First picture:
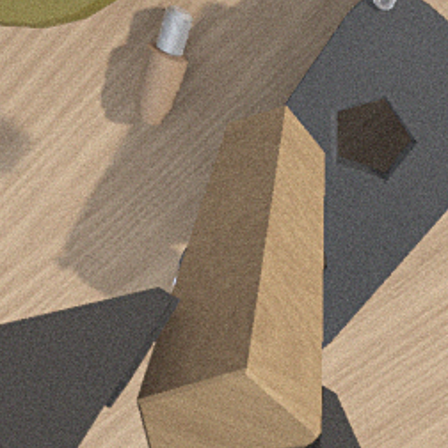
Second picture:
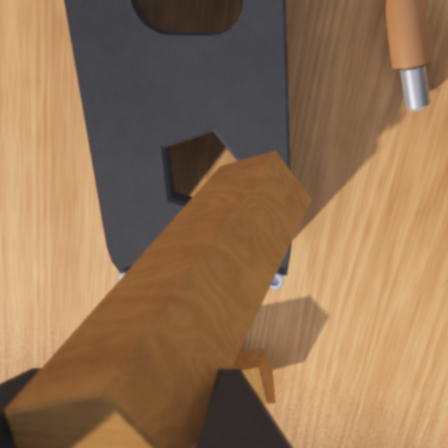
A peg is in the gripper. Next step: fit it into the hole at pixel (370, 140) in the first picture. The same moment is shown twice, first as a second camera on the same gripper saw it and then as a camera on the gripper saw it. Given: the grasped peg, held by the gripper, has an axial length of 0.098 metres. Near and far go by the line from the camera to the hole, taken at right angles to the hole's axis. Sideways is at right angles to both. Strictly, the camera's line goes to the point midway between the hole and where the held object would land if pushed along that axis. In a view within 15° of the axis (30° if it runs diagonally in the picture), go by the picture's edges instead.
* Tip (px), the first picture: [273, 151]
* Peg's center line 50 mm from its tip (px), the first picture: [256, 254]
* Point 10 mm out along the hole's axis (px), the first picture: [367, 151]
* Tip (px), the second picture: [262, 196]
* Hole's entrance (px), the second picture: [202, 174]
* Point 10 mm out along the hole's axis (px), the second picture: [197, 185]
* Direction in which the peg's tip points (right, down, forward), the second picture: [0.13, -0.53, 0.84]
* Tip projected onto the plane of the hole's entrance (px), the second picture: [273, 155]
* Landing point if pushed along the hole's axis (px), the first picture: [299, 110]
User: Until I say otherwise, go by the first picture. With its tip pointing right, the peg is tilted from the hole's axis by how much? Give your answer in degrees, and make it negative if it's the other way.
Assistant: -8
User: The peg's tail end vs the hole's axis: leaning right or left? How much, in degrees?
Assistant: Right, 8°
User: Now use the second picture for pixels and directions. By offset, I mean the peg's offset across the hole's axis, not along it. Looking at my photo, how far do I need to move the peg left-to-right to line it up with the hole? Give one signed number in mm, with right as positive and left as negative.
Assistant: -16.5 mm
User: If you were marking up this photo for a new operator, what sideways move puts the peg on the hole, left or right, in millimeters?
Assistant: Left, 16.5 mm
